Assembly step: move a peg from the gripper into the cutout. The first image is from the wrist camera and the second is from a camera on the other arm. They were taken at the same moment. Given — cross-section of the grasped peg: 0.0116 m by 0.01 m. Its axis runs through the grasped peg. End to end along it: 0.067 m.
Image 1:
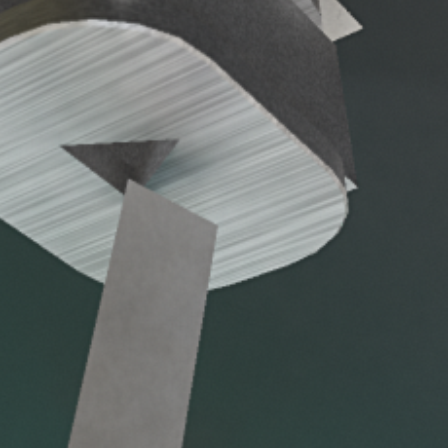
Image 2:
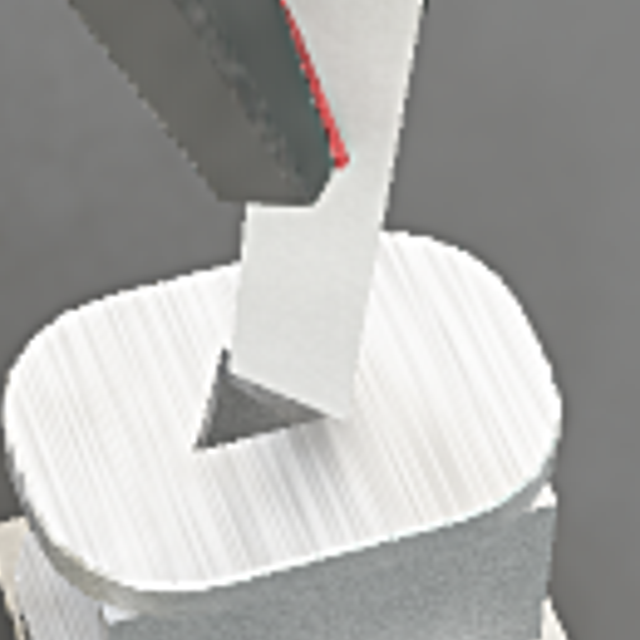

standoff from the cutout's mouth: 3 mm
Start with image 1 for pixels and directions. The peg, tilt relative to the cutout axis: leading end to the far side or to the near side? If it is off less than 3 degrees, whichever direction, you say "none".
near side
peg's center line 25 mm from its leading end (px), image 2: [324, 222]
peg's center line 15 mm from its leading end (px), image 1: [126, 352]
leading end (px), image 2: [302, 366]
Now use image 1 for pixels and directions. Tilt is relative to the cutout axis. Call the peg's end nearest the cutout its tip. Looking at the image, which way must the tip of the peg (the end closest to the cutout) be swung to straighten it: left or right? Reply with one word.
left
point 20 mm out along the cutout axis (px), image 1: [120, 346]
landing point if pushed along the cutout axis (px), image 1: [155, 185]
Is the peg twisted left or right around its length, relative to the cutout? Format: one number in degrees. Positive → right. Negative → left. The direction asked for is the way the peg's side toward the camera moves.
42
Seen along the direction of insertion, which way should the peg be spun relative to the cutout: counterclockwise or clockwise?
It should be spun counterclockwise.
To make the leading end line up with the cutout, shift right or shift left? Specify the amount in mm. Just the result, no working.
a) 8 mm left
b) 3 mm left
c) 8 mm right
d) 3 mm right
b
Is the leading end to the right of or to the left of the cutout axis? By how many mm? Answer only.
3 mm right
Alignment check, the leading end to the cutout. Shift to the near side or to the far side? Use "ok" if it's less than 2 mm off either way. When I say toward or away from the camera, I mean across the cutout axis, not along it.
near side
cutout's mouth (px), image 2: [247, 405]
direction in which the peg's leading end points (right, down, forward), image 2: [0.00, 0.30, 0.95]
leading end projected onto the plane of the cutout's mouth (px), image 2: [302, 388]
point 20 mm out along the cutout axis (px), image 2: [248, 252]
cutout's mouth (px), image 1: [123, 162]
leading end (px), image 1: [155, 210]
